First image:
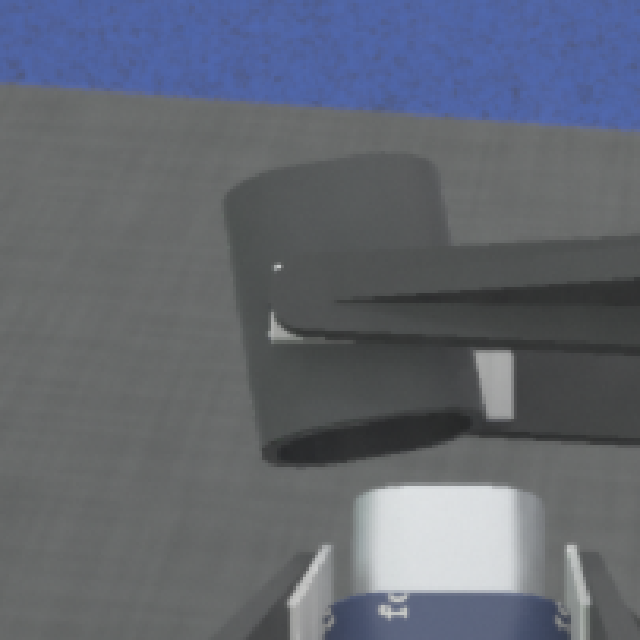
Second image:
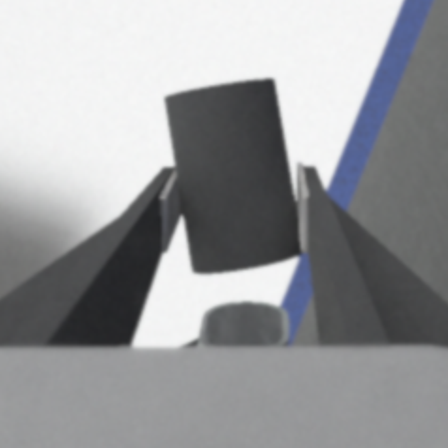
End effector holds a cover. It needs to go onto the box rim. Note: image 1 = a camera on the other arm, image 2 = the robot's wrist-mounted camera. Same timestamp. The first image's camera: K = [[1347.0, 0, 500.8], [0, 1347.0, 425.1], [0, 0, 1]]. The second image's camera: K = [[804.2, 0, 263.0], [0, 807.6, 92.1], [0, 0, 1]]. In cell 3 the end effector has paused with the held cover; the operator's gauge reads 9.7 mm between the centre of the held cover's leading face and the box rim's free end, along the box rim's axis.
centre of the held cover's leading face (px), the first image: (374, 439)
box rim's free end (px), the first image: (449, 508)
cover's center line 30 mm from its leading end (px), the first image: (337, 226)
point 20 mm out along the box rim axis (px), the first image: (451, 365)
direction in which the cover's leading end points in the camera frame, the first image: [0.19, 0.96, -0.22]
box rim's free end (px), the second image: (244, 325)
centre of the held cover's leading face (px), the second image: (249, 258)
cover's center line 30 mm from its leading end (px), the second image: (224, 111)
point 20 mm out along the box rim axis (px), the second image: (243, 223)
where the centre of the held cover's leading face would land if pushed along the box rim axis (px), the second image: (249, 305)
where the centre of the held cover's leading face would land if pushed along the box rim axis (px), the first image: (372, 510)
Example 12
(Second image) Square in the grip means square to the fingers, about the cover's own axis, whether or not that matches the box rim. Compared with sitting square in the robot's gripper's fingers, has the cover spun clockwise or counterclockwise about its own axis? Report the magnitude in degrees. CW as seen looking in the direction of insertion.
clockwise, 1°
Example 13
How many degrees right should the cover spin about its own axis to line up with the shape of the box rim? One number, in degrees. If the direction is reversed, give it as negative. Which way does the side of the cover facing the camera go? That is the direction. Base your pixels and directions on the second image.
0
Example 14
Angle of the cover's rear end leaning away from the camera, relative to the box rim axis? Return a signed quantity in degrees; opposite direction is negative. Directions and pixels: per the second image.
11
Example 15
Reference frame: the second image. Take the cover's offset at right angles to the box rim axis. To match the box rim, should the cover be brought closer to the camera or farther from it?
Closer
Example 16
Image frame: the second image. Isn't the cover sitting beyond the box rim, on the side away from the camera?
Yes
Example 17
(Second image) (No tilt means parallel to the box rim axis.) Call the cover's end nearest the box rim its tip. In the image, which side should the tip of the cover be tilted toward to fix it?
Left
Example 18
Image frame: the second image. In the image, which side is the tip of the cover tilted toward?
Right
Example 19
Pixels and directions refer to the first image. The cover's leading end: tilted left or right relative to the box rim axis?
right
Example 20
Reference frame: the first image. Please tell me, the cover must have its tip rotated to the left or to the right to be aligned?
To the left.
